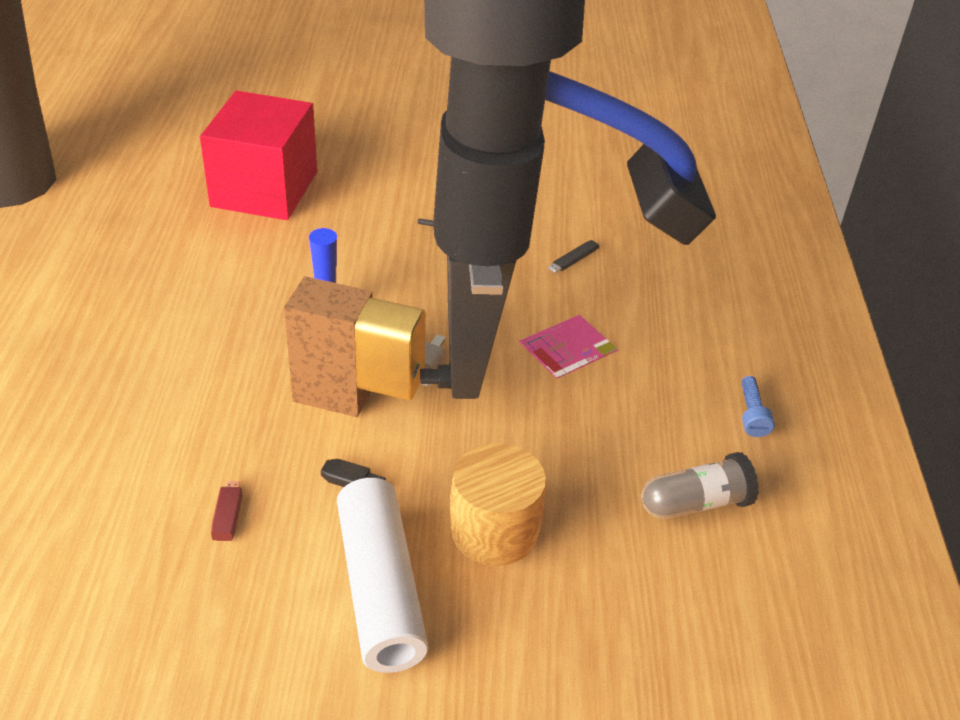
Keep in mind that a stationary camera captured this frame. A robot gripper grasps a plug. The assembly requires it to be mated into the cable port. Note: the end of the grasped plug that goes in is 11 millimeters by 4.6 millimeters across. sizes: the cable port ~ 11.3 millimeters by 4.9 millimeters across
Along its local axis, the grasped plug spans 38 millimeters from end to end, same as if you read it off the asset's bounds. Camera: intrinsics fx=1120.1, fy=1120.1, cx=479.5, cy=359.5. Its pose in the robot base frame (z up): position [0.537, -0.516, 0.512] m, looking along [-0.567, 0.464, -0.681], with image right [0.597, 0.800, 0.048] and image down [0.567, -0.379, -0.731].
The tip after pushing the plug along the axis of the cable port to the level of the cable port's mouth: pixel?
(415, 375)
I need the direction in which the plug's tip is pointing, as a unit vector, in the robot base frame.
[-0.54, -0.84, 0.04]
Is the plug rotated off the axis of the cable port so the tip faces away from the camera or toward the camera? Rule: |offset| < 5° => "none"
toward
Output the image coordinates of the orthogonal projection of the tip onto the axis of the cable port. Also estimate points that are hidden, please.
(420, 371)
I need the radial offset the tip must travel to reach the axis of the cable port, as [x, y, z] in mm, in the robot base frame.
[-0.6, 0.8, 2.9]
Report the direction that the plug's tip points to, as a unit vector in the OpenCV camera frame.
[-0.99, -0.02, -0.11]
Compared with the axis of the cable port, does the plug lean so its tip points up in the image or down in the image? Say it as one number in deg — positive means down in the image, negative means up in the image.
12
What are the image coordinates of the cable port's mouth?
(416, 370)
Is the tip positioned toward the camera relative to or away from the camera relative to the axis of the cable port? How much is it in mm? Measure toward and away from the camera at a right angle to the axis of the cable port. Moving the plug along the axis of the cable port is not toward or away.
Unclear from this view: somewhere between 9.0 mm toward and 3.0 mm away. A closer look or another angle would help.
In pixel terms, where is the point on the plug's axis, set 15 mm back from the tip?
(444, 376)
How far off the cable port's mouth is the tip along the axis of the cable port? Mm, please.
2.9 mm
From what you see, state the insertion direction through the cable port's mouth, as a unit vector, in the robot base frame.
[-0.80, -0.61, 0.00]
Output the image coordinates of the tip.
(420, 376)
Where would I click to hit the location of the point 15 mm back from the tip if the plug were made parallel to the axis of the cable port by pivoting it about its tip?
(443, 381)
